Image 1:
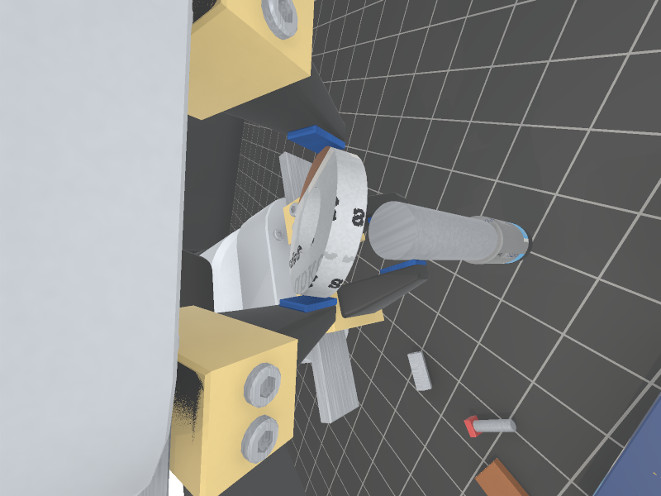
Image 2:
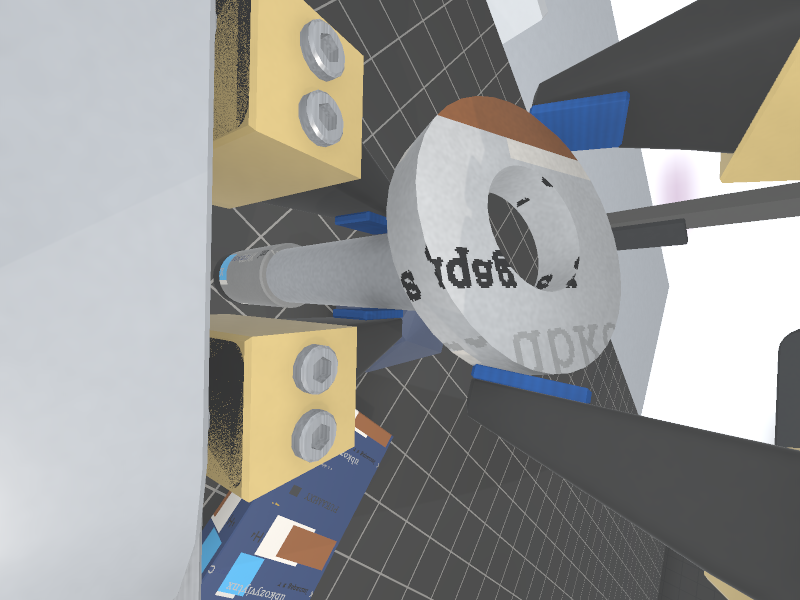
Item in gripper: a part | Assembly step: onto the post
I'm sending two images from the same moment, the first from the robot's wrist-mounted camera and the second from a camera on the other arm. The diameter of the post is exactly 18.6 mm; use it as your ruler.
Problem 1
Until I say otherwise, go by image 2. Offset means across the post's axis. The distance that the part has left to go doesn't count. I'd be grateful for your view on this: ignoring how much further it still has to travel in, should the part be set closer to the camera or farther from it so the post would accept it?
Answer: farther

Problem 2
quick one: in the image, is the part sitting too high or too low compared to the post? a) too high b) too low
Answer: a

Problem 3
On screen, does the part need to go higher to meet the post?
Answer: No

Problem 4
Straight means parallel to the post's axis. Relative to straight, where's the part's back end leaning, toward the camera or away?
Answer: It's leaning toward the camera.
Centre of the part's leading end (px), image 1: (333, 226)
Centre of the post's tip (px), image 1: (390, 230)
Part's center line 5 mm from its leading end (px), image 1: (317, 222)
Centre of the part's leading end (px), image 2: (498, 245)
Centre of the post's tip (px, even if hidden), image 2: (439, 269)
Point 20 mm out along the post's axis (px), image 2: (530, 265)
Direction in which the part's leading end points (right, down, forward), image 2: [-0.50, 0.23, 0.84]
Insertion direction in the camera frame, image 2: [-0.73, -0.03, 0.68]
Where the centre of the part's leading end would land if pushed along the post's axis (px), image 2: (418, 252)
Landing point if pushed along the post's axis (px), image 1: (372, 230)
